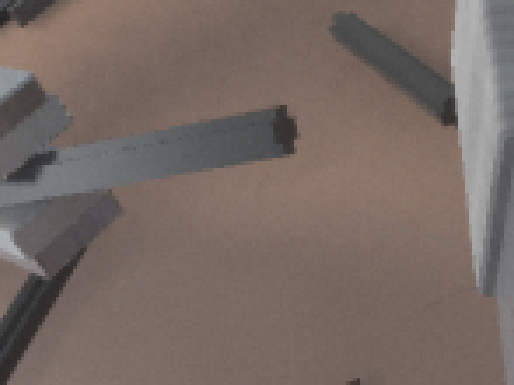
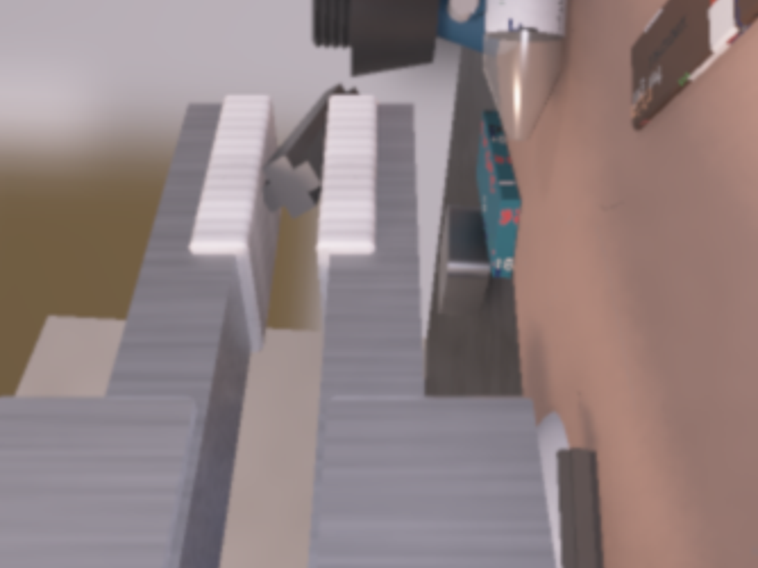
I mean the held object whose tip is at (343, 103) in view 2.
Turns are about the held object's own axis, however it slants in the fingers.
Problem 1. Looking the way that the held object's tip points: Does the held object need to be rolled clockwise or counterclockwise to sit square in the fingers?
Clockwise
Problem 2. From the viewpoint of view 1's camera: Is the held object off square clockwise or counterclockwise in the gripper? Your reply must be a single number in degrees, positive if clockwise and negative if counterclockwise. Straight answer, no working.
+30
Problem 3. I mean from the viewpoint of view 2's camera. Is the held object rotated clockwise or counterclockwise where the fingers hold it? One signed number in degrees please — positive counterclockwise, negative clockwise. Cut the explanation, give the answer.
+30
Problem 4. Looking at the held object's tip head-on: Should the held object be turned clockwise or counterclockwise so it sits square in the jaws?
Counterclockwise
